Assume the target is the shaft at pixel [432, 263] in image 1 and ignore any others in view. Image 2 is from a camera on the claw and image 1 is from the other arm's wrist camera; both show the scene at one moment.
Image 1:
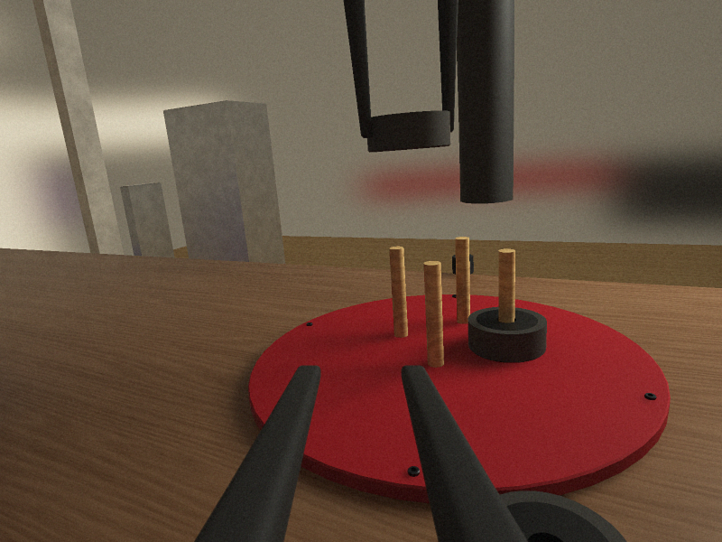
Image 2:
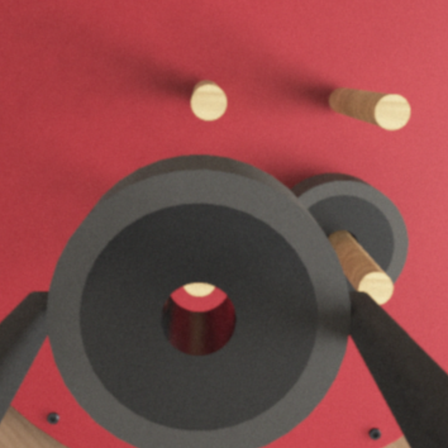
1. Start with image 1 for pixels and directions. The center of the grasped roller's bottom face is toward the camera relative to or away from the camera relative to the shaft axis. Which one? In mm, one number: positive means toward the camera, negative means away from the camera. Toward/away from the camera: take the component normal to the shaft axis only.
-17.3
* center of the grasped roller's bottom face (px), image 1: (408, 149)
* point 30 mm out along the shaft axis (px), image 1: (430, 206)
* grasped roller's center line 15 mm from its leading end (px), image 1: (407, 120)
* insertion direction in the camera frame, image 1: [0.07, 0.96, 0.25]
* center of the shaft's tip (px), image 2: (199, 280)
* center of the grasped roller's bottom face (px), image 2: (198, 280)
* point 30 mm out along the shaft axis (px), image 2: (199, 324)
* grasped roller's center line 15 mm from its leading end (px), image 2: (198, 313)
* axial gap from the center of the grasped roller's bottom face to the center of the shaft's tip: 59.4 mm
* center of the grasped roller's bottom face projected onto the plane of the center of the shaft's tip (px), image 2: (198, 206)
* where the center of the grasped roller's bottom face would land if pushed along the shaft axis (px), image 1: (413, 256)
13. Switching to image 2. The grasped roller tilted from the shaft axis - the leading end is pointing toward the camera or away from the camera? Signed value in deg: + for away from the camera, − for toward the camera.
0
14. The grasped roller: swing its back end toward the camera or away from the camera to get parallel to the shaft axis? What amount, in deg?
0°
